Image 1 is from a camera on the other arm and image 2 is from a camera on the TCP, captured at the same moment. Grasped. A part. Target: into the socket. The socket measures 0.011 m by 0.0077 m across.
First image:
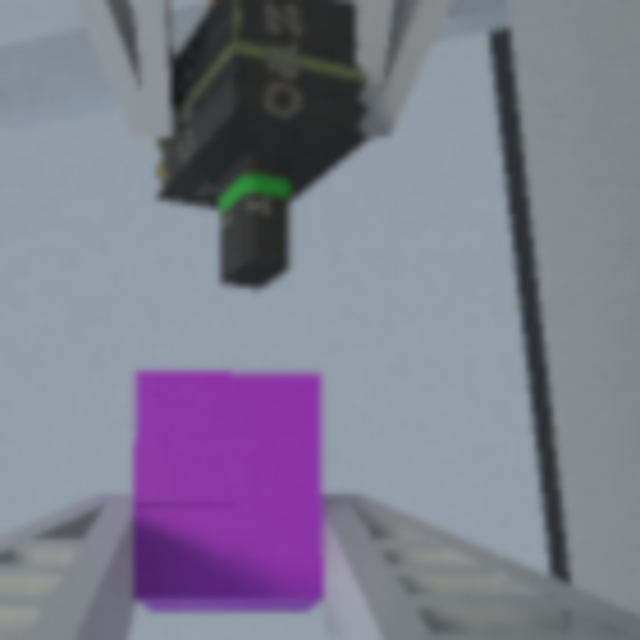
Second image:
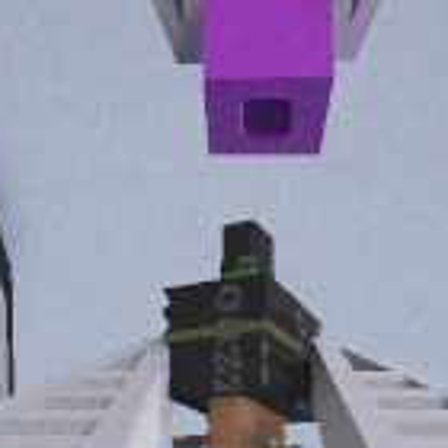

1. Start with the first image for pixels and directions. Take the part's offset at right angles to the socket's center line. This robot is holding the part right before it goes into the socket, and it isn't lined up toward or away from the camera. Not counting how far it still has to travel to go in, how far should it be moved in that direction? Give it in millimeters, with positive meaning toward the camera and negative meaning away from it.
+7 mm

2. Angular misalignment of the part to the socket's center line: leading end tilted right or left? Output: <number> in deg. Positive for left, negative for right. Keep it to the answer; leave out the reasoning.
0

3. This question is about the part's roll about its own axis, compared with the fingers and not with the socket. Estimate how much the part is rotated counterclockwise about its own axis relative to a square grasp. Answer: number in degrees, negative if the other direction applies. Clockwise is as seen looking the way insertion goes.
24

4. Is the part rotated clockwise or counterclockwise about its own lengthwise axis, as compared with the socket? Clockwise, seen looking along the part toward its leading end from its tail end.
Counterclockwise

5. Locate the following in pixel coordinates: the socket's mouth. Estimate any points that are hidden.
[229, 398]

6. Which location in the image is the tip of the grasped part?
[254, 276]

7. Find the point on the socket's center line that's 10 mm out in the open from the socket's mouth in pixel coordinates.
[229, 314]

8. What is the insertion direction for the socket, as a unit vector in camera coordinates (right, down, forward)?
[0.00, 0.99, -0.11]

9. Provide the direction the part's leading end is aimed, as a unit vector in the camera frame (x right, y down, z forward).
[-0.01, 1.00, -0.08]

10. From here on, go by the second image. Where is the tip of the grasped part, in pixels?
[248, 233]

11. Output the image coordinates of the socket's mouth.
[266, 119]

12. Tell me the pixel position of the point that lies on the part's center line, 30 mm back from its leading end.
[248, 407]

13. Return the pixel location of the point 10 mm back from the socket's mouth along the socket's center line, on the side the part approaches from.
[266, 175]

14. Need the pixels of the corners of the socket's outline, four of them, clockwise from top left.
[242, 100], [291, 100], [287, 137], [242, 137]

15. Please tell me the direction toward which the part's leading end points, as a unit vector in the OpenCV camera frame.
[0.01, -0.97, 0.25]

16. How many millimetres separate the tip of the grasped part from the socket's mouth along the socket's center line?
17 mm

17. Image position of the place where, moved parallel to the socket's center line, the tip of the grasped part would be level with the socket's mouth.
[248, 141]

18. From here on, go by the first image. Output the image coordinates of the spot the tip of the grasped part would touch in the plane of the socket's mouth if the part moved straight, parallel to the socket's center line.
[253, 412]
